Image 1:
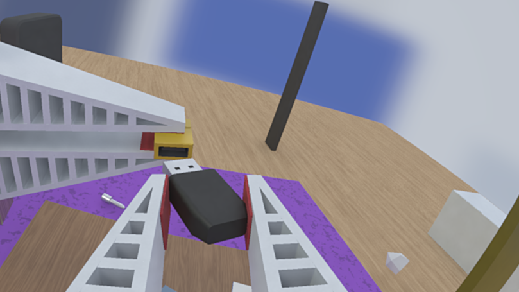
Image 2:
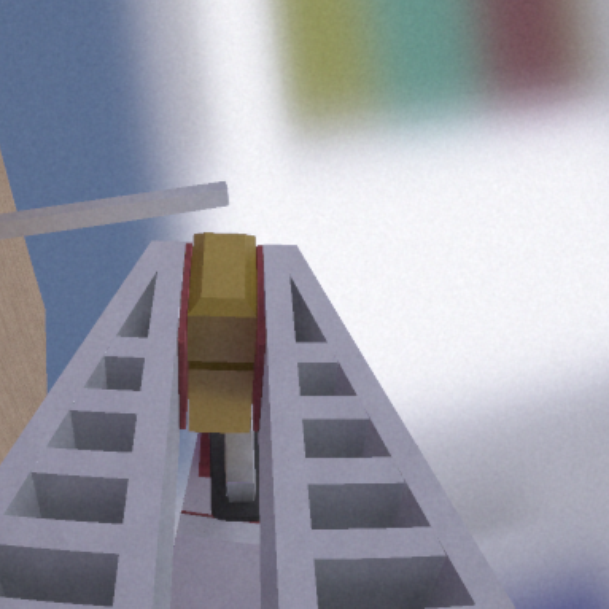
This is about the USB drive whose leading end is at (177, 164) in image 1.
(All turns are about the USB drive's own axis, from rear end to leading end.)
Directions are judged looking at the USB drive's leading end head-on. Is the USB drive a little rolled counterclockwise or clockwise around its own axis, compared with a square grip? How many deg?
9° counterclockwise
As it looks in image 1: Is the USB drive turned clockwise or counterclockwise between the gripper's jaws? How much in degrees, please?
9° clockwise
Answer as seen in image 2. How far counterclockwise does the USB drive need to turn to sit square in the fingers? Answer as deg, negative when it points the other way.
-9
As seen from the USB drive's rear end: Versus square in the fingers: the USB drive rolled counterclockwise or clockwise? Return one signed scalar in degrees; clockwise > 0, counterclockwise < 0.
9
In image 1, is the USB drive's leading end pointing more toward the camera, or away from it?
Away
